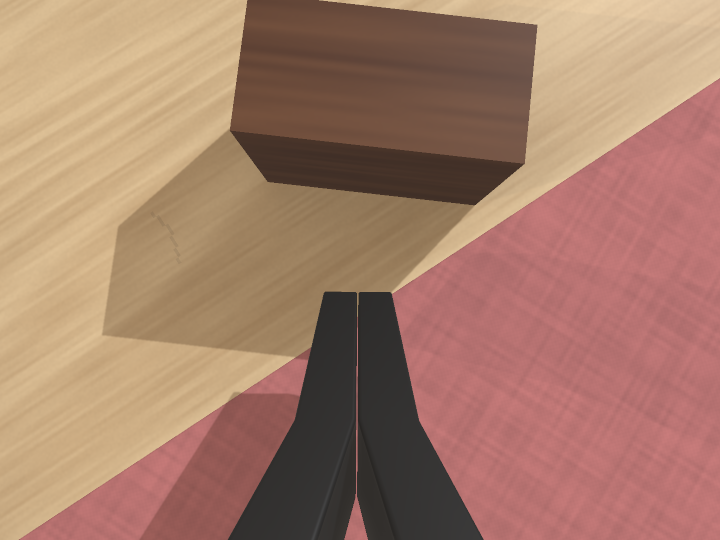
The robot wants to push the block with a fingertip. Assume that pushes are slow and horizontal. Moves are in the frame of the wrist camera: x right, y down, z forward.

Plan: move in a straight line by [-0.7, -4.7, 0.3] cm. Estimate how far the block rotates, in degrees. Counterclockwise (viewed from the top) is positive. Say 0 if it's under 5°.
-46

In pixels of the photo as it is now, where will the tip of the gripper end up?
[321, 77]

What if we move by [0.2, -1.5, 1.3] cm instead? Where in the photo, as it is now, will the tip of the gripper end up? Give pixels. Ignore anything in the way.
[366, 252]

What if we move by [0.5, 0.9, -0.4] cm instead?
[385, 385]
